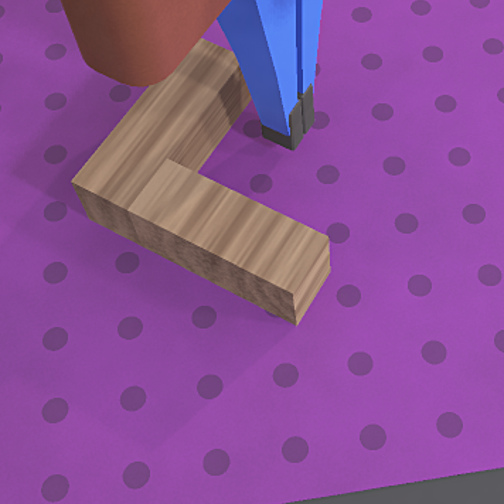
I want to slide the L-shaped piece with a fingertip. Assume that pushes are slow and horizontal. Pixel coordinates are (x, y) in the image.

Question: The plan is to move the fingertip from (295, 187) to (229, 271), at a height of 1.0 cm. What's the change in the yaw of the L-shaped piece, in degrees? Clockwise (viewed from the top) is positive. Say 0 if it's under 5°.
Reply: 31
